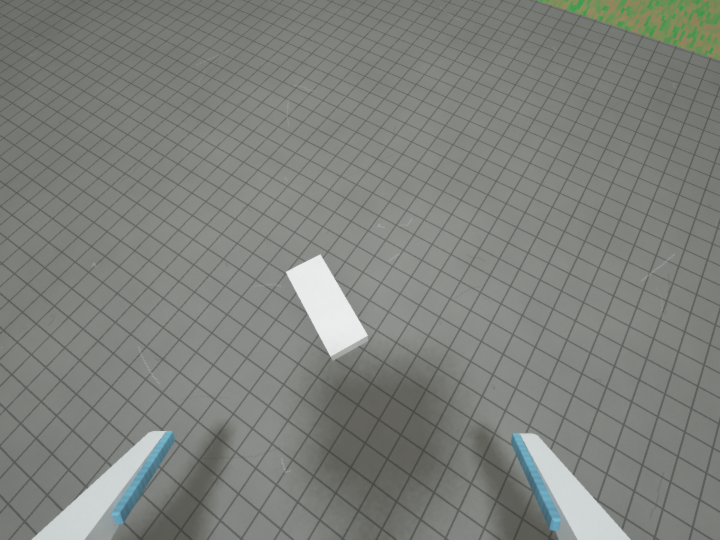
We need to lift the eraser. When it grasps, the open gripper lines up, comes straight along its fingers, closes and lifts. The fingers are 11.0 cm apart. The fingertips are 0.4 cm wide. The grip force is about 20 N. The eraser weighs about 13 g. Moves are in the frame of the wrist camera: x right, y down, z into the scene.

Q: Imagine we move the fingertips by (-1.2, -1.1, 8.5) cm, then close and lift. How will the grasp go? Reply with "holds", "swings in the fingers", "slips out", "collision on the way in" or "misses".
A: slips out
